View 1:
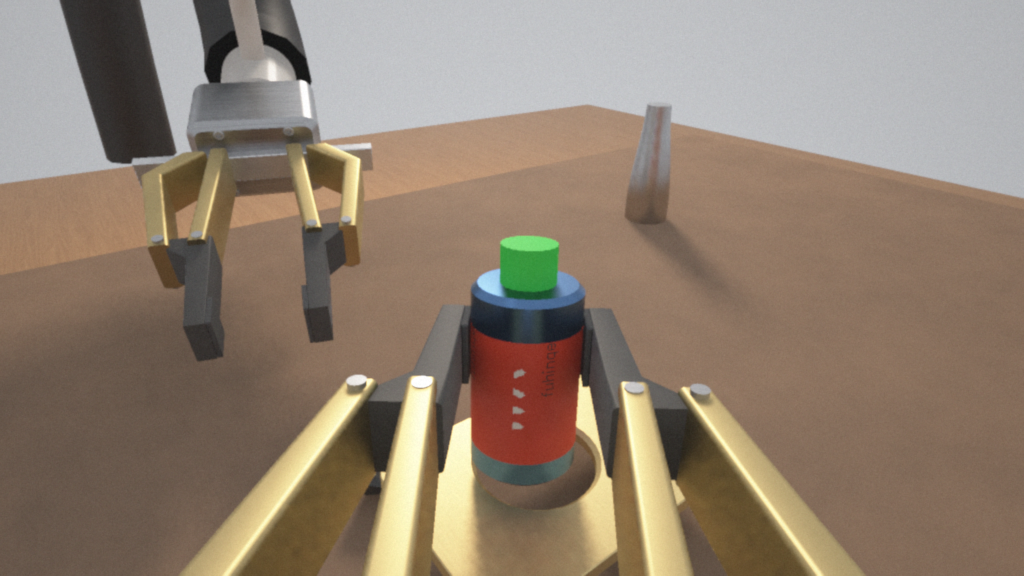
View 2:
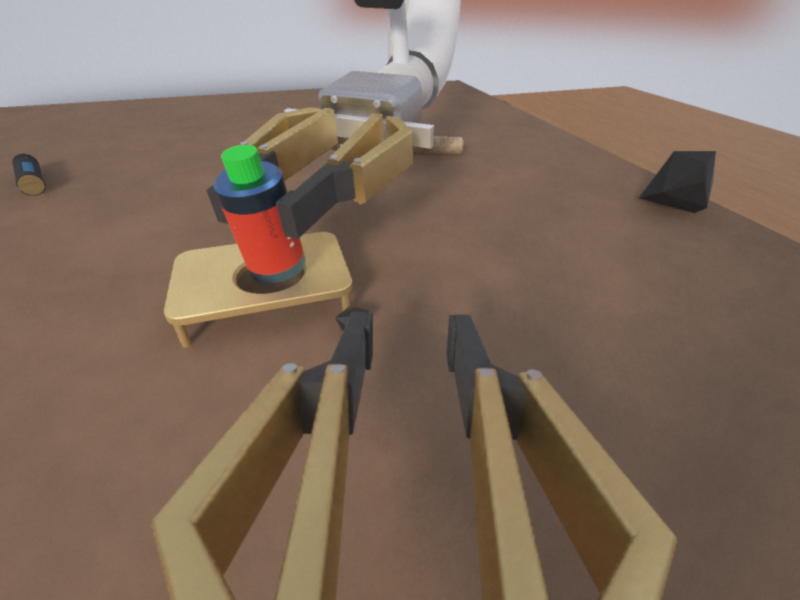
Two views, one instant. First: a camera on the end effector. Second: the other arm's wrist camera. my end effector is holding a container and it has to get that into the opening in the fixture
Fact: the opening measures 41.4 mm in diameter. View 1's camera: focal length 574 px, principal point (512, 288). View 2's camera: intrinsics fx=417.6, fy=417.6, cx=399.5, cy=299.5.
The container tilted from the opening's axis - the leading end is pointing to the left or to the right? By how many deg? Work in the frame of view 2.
Right, 6°

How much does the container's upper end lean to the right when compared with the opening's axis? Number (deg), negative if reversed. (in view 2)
-6

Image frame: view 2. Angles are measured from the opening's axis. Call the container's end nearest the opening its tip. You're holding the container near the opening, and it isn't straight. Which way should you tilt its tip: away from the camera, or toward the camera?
toward

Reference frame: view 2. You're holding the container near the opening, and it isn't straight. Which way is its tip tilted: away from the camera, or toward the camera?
away

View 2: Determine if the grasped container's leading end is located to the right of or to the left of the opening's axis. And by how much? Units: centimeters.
Right, 0.5 cm
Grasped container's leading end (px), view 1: (522, 456)
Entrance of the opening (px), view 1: (536, 457)
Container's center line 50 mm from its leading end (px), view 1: (527, 317)
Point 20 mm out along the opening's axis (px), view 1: (538, 411)
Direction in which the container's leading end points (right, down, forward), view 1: [-0.02, 0.94, 0.33]
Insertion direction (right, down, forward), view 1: [-0.01, 0.89, 0.46]
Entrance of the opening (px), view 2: (270, 272)
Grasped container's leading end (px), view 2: (278, 266)
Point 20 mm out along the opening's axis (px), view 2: (263, 243)
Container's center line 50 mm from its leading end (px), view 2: (253, 195)
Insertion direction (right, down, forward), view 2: [-0.01, 0.79, 0.62]
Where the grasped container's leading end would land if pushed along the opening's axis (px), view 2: (279, 271)
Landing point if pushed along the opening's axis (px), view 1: (522, 463)
